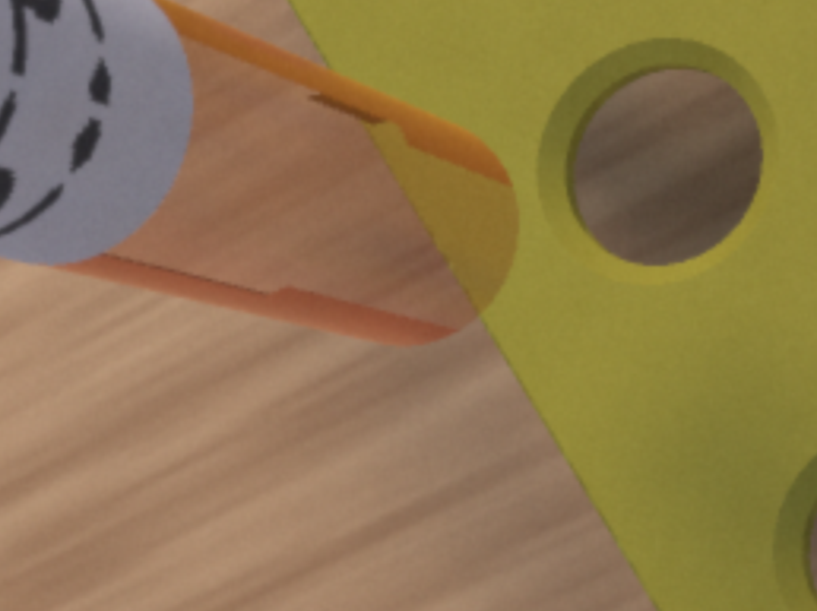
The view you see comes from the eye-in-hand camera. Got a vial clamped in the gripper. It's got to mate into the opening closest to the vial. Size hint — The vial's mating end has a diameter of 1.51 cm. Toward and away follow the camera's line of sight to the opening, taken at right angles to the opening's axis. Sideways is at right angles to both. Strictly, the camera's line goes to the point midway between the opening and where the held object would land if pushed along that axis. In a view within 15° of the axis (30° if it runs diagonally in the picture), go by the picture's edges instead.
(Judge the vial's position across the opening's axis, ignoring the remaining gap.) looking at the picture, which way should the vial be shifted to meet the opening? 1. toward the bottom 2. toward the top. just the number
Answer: 2
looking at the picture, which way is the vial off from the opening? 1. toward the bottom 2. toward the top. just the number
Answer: 1
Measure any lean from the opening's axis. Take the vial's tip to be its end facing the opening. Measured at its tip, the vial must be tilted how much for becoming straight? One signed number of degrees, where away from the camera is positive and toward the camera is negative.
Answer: -3°
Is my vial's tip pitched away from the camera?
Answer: Yes.
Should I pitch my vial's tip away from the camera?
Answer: No.
